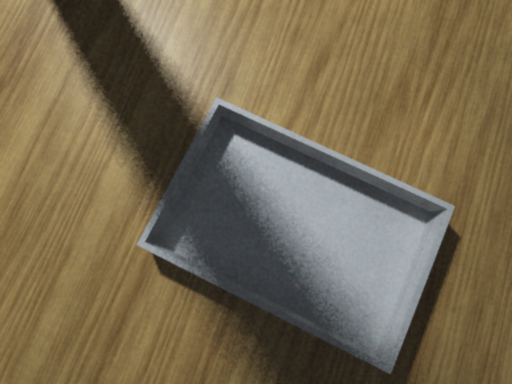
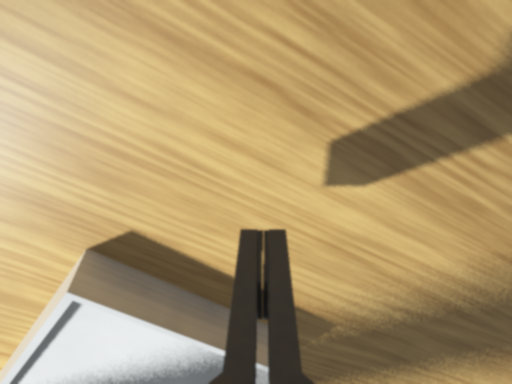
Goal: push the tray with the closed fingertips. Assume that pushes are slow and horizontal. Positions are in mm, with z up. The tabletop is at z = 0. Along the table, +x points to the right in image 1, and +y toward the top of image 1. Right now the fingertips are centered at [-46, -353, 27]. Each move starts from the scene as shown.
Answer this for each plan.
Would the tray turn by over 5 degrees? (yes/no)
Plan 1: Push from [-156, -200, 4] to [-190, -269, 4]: no
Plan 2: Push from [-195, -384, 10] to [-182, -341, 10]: yes
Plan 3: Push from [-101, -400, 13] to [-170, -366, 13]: yes
